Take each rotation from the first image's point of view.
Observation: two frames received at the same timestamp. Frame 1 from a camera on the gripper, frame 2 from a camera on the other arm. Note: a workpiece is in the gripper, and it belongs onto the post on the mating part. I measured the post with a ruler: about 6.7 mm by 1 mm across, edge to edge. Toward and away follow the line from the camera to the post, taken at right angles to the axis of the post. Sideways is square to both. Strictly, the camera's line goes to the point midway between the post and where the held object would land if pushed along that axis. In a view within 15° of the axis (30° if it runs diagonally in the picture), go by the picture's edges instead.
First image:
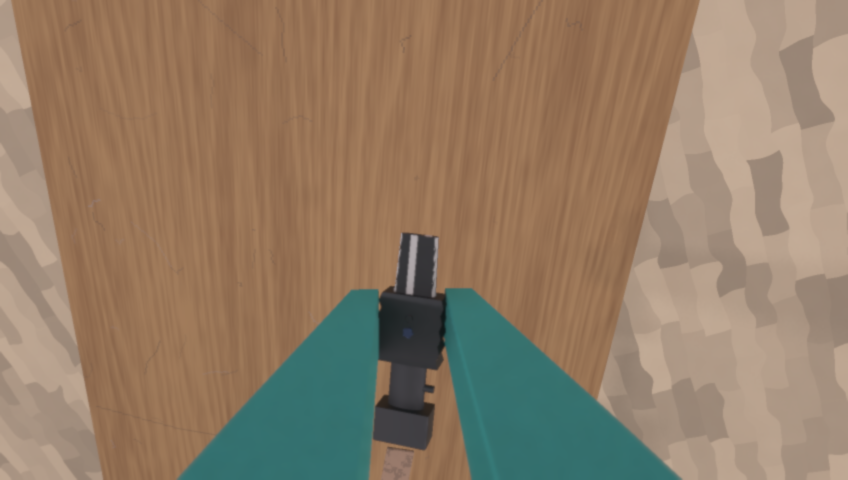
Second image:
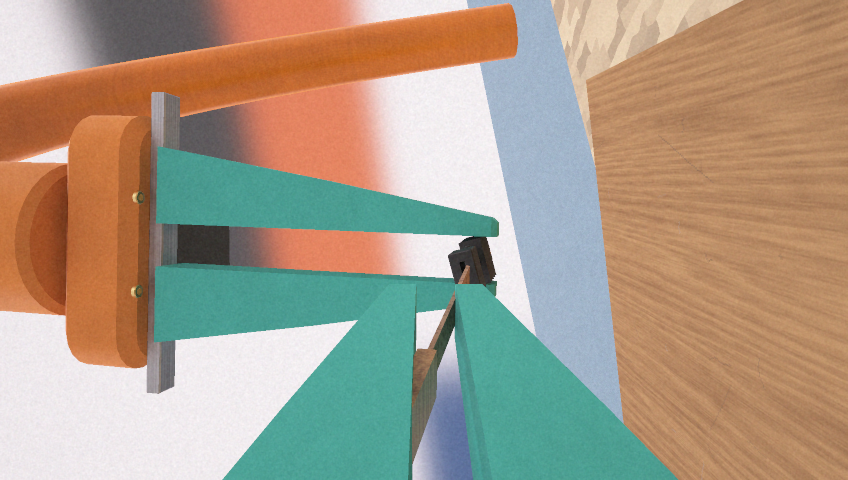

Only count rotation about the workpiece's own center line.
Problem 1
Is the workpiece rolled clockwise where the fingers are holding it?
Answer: Yes
